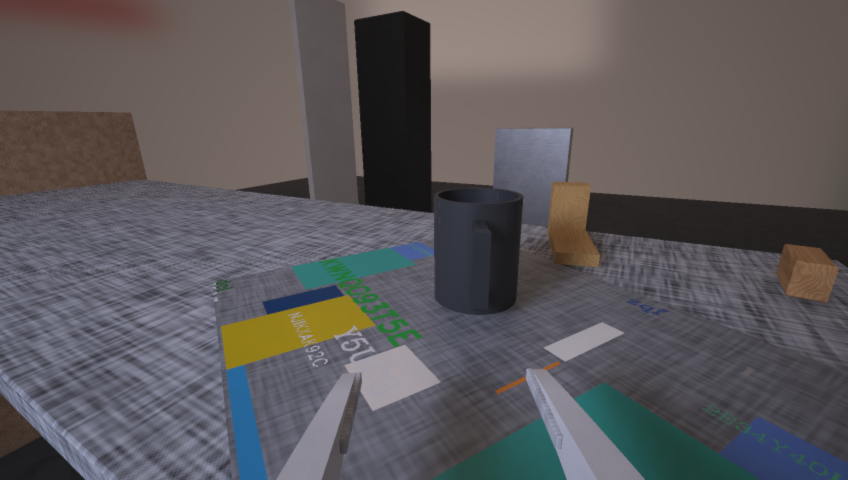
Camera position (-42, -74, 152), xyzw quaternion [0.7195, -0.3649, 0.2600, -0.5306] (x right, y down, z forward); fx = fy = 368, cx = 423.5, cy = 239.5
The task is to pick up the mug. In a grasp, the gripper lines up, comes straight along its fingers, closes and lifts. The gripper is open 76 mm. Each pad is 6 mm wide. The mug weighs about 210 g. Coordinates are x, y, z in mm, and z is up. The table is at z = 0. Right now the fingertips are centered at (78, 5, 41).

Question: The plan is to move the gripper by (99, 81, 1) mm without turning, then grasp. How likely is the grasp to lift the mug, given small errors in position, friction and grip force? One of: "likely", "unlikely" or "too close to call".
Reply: unlikely

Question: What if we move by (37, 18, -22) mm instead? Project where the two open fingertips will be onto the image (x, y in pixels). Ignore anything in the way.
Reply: (389, 362) and (518, 360)

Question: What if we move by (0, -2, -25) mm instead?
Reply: (368, 422) and (526, 418)

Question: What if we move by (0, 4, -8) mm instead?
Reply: (357, 388) and (517, 385)

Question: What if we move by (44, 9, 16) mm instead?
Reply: (406, 303) and (543, 300)

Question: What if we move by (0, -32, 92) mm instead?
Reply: (411, 184) and (636, 180)

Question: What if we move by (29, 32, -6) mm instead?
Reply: (359, 337) and (491, 334)

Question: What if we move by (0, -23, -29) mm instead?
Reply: (401, 450) and (570, 447)
